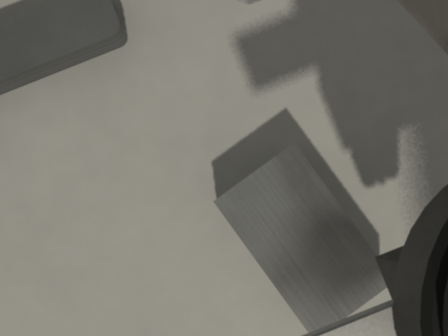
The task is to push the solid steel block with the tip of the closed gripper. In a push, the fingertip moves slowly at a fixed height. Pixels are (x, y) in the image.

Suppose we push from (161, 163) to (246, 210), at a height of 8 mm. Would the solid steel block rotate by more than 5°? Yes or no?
No
